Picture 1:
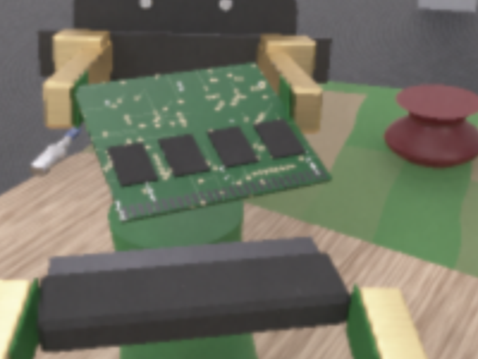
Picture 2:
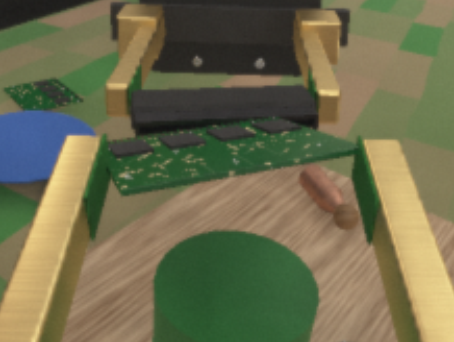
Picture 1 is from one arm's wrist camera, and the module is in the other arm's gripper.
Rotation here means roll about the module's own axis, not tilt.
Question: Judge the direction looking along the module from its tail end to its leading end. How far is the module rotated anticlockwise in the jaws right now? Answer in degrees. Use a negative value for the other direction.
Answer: 5
